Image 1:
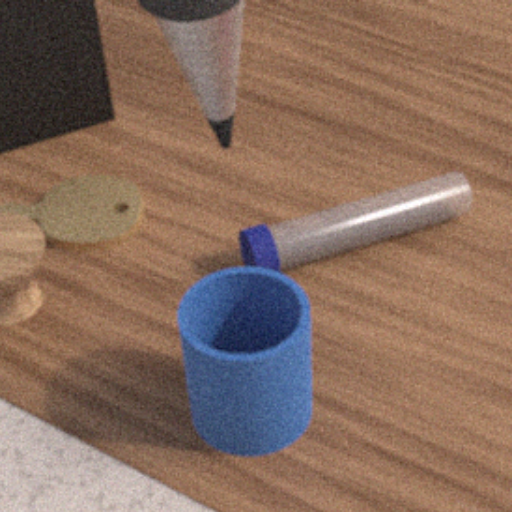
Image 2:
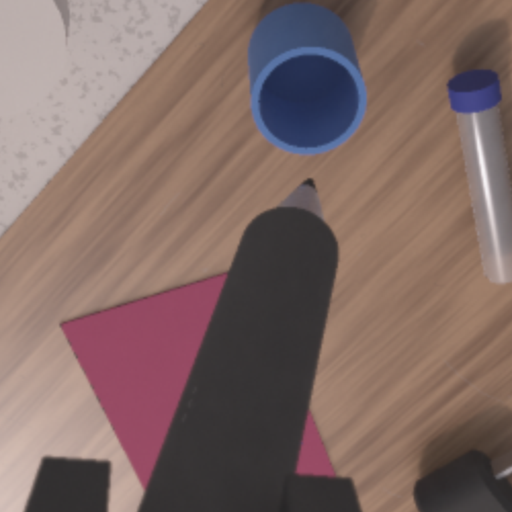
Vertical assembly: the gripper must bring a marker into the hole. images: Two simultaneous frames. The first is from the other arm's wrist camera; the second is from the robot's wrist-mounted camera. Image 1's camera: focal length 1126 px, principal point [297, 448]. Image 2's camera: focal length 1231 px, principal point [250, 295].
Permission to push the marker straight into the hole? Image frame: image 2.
No. Swing the marker's back end 9° to the right and 7° away from the viewer, pivoting on its leading end. Shift the marker 2.4 mm to the right. Then guide it straight in.
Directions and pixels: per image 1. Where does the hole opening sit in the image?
[244, 312]
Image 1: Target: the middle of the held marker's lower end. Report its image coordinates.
[226, 145]
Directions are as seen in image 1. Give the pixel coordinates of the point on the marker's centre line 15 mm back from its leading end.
[212, 73]
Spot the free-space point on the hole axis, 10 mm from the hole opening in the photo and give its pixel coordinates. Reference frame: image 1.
[240, 272]
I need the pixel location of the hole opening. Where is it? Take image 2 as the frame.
[308, 102]
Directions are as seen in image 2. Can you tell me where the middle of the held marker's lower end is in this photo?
[309, 181]
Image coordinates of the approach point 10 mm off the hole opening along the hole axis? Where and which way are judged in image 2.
[312, 121]
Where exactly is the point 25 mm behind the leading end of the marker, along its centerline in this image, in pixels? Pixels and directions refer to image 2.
[294, 235]
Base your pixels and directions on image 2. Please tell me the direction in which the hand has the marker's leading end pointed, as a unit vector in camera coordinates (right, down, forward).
[0.15, -0.45, 0.88]
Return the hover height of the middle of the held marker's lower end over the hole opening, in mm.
39.6 mm
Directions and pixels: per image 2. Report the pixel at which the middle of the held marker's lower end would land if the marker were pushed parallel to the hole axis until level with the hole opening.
[297, 98]
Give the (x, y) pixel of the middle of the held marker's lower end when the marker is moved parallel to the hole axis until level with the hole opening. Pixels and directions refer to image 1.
[241, 322]
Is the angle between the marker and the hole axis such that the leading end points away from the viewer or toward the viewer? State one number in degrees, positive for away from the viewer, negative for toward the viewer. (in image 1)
10
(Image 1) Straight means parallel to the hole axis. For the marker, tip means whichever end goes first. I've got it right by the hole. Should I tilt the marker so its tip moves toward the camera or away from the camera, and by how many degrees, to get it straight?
Tip toward the camera, 10°
